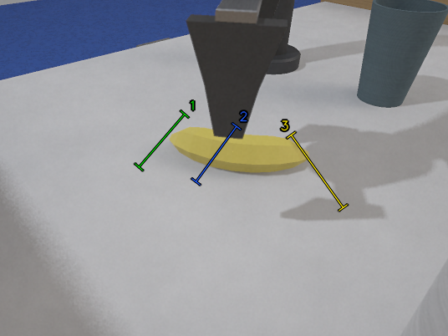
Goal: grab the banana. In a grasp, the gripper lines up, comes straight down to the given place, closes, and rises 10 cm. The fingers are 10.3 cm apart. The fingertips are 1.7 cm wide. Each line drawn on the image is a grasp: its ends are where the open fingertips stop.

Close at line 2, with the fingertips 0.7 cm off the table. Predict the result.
It's held firmly, and lifts cleanly.
